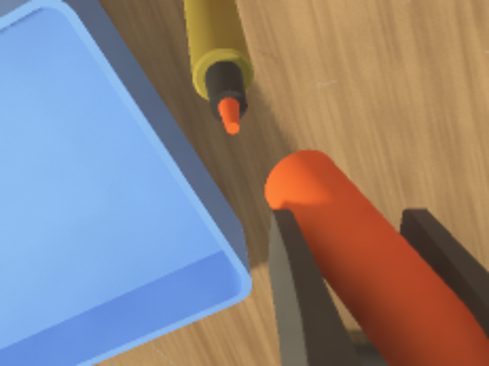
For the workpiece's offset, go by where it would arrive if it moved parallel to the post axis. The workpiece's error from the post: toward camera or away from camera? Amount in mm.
Away from camera, 2.3 mm.

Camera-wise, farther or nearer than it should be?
Farther

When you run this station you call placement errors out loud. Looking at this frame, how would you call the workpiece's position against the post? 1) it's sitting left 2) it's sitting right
2

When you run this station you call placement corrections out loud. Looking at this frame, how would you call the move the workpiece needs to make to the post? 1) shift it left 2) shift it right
1

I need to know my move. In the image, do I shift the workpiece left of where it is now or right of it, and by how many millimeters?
Left of it, 8.1 mm

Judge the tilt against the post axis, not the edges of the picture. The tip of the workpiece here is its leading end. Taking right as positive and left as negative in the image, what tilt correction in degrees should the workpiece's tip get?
15.8°

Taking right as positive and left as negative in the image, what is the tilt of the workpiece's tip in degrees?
-15.8°

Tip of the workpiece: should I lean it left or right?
Right.
